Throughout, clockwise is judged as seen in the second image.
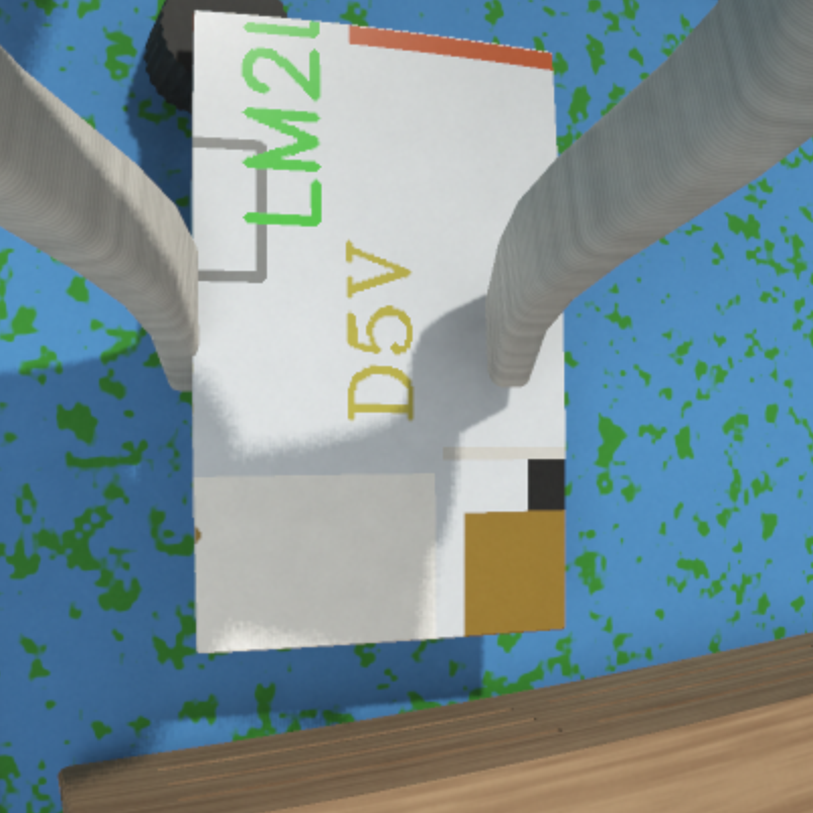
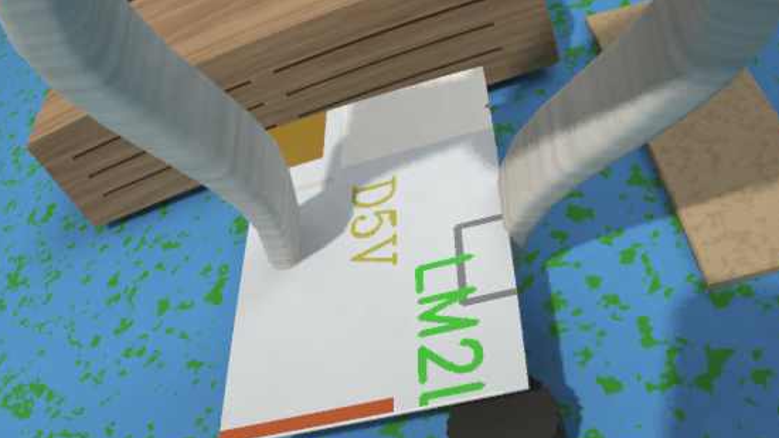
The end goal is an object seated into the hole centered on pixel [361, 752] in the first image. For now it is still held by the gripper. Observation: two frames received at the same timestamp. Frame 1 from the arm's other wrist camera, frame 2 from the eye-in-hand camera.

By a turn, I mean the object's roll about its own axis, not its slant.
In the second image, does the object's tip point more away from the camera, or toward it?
away
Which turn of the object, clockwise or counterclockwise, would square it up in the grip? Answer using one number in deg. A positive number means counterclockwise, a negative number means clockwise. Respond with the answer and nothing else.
-19.2
